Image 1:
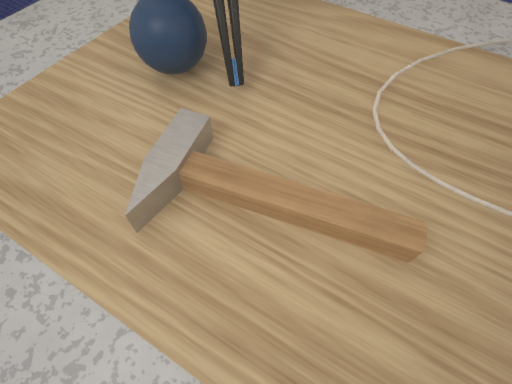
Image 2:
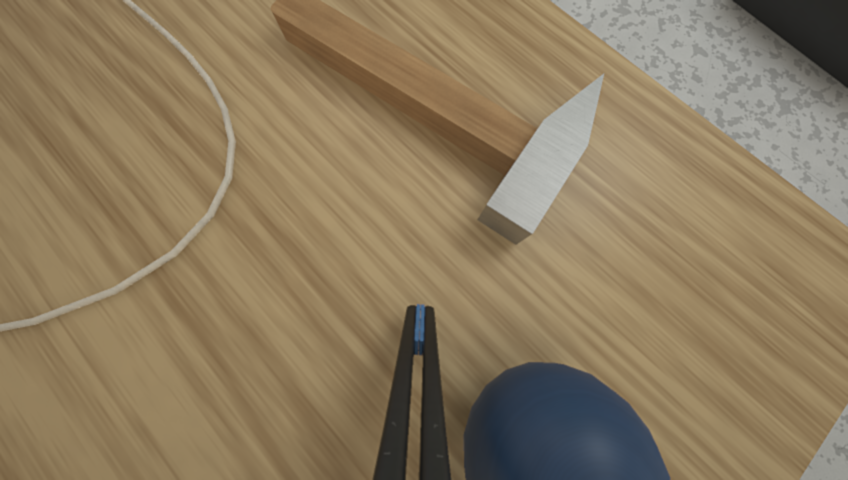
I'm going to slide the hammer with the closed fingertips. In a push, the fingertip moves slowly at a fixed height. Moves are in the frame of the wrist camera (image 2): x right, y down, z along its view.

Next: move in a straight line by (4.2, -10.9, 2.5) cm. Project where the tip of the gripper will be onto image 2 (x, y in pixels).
(491, 114)

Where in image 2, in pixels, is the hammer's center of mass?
(524, 158)

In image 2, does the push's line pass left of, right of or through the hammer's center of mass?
Left of it

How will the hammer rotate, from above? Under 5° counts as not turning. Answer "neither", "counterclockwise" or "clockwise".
clockwise
